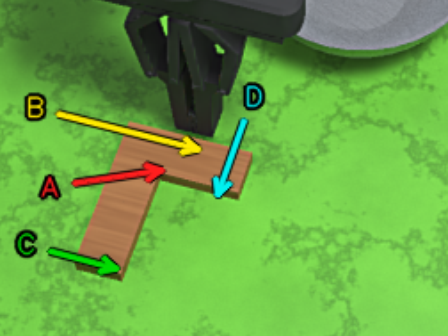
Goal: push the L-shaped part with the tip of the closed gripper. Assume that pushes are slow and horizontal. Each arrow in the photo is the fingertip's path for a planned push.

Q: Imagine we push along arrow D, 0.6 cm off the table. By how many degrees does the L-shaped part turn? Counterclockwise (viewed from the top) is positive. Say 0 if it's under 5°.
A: -27
